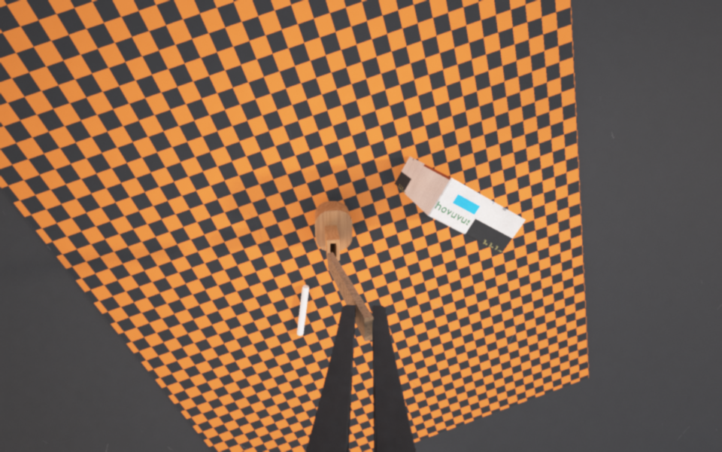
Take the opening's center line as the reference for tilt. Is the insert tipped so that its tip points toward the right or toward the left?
Its tip points toward the left.

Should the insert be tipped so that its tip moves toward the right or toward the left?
Its tip should move toward the right.

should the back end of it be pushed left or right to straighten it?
left

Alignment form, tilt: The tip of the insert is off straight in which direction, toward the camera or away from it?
The tip is off straight by 5° away from the camera.

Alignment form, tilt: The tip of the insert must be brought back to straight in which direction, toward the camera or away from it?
The tip must be brought back 5° toward the camera.

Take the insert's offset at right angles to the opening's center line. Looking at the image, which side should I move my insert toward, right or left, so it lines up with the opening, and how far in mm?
Right, 2 mm
